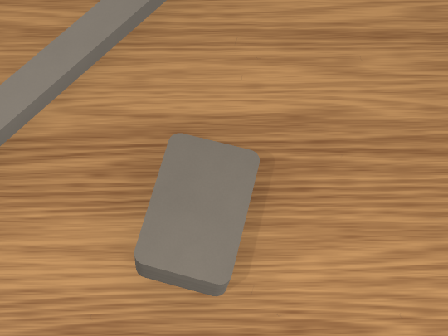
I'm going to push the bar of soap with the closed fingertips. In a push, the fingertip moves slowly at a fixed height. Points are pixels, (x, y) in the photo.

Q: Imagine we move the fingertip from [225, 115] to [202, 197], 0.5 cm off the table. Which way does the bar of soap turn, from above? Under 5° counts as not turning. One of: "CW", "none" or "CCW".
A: none
